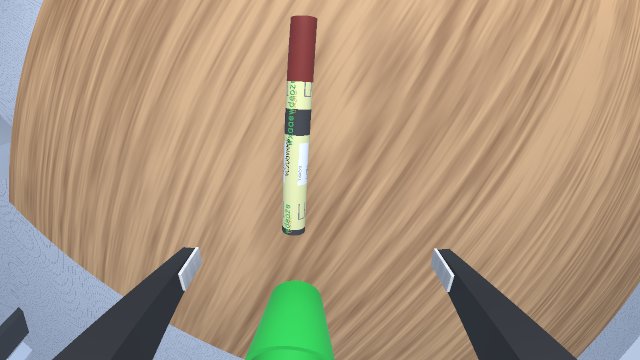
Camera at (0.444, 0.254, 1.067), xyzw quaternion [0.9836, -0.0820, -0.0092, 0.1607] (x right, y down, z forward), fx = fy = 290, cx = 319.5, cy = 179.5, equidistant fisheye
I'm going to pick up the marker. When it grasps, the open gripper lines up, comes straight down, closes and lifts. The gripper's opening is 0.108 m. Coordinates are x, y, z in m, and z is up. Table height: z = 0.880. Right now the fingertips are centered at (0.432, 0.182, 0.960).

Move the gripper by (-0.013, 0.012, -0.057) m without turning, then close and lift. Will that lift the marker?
No.

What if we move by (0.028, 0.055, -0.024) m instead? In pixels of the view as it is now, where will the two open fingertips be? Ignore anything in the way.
(239, 119) and (462, 124)

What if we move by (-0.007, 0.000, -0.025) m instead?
(205, 231) and (404, 233)

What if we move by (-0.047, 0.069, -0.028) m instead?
(115, 123) and (308, 114)

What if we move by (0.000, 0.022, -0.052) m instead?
(220, 176) and (401, 177)

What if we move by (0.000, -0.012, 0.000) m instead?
(208, 275) and (431, 275)

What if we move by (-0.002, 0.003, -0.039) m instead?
(218, 215) and (405, 216)

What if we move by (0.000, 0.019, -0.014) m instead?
(198, 206) and (422, 208)
